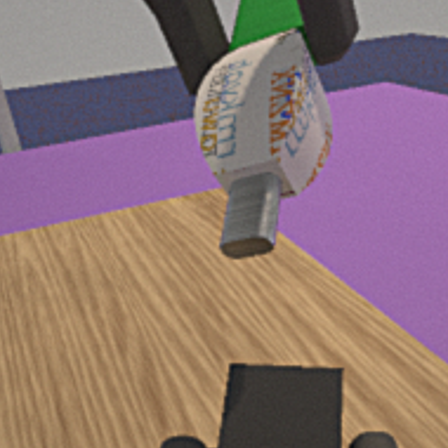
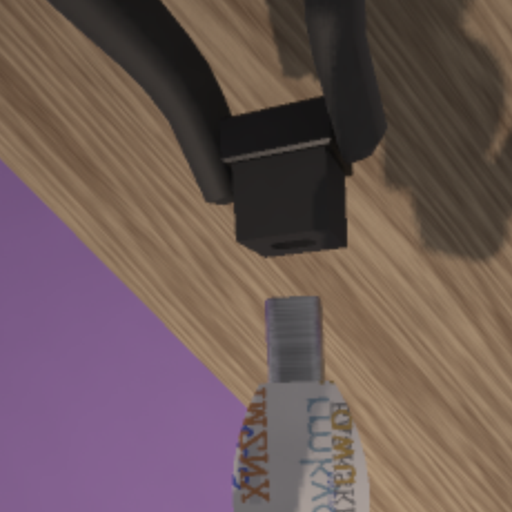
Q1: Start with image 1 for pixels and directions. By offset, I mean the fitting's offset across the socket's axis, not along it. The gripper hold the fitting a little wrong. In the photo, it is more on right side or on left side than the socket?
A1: Left side
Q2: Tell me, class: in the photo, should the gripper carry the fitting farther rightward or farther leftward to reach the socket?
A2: It should carry it farther rightward.
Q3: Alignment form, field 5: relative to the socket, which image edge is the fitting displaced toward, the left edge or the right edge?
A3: Left edge
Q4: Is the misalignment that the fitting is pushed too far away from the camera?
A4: No
